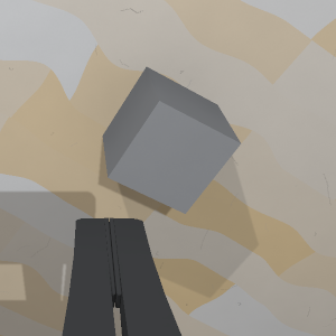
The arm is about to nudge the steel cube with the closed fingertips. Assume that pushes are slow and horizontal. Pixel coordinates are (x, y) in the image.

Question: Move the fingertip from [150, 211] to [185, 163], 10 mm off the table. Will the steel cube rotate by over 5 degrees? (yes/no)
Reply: yes
